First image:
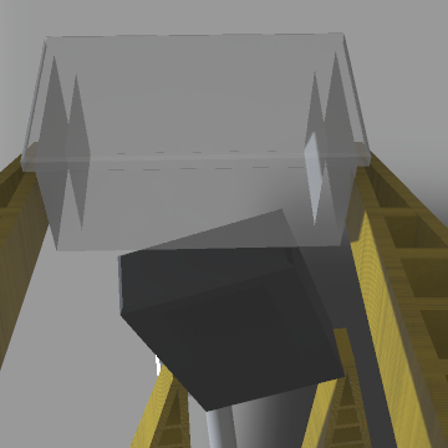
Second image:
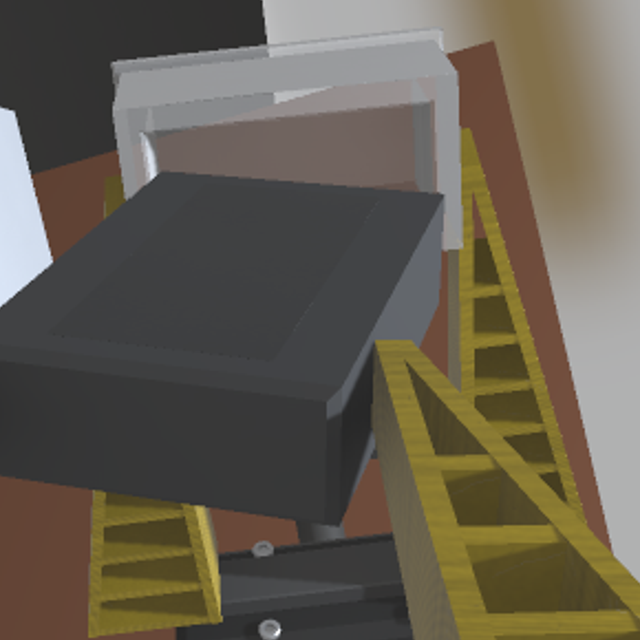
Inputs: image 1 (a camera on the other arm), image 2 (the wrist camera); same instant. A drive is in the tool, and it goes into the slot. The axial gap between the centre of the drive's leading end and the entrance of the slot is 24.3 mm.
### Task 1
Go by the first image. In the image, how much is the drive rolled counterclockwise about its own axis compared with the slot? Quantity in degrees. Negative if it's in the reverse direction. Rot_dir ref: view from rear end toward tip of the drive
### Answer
-5
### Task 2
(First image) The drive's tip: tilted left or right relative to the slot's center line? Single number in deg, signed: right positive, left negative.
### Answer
-18
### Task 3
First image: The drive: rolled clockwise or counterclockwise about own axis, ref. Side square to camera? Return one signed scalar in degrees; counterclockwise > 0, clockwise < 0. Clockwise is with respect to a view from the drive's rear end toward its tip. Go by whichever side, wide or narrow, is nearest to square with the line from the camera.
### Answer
21
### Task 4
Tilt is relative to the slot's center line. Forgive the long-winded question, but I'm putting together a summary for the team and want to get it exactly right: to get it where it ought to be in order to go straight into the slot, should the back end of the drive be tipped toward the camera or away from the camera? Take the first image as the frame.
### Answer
Toward
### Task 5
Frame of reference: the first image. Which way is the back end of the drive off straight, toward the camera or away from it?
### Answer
Away from the camera, by 2°.
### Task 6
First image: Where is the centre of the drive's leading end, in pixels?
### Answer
(200, 258)
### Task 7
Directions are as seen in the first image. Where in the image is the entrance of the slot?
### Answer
(198, 190)
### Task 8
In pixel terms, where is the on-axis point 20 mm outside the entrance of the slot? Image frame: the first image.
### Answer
(199, 247)
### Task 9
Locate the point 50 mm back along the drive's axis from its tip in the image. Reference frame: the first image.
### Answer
(258, 349)
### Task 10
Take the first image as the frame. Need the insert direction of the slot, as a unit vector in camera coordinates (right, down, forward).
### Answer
[0.01, -0.66, -0.75]
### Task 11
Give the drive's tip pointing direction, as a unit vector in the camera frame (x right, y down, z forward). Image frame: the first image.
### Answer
[-0.30, -0.59, -0.75]
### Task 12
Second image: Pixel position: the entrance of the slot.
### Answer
(292, 181)
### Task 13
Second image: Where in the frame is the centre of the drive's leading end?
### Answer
(301, 233)
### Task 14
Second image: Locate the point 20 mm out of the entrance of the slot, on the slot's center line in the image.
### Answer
(300, 223)
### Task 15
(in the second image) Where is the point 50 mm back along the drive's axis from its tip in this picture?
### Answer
(188, 379)
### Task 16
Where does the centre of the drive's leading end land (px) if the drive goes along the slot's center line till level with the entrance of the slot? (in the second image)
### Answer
(291, 181)
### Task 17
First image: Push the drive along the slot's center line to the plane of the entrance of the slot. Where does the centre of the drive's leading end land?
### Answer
(198, 190)
